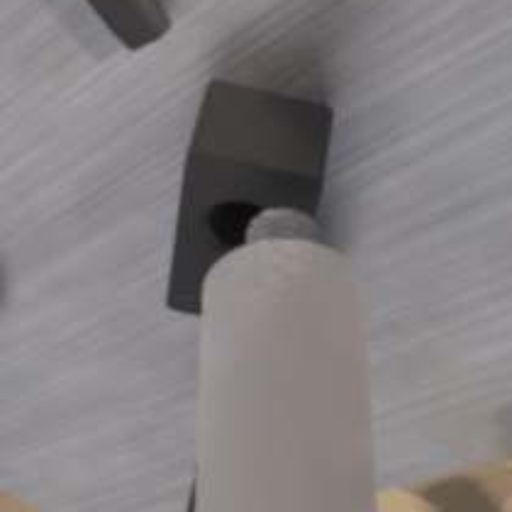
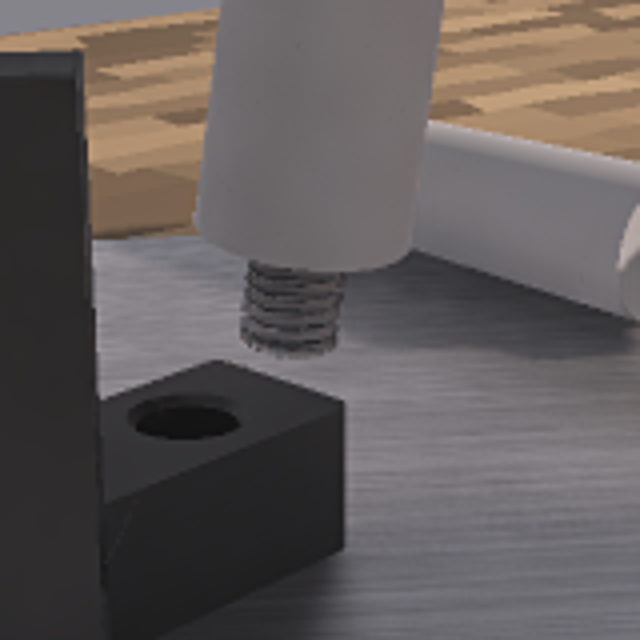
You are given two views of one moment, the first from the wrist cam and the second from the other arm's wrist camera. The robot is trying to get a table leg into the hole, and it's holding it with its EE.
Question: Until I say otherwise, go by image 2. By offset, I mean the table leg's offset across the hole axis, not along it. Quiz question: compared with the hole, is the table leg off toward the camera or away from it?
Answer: Away from it
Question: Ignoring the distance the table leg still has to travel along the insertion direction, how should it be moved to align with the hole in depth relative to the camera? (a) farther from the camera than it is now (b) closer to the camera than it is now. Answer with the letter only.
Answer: b
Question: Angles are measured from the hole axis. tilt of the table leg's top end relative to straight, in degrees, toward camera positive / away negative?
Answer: +4°
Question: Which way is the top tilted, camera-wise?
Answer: Toward the camera.
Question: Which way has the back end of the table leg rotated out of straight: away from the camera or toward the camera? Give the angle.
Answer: Toward the camera, 4°
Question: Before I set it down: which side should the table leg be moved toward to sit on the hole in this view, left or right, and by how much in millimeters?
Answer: Left, 16.0 millimeters
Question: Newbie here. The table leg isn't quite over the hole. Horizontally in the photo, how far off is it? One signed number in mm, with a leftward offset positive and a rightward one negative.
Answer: -16.0 mm
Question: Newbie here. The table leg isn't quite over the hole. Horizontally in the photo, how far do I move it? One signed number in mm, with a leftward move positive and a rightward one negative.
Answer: +16.0 mm
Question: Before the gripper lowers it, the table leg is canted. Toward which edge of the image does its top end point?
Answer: Right
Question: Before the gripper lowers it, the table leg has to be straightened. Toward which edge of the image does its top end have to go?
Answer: Left
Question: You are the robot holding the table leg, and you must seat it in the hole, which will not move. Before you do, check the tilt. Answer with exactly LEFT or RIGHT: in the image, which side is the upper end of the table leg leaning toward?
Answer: RIGHT
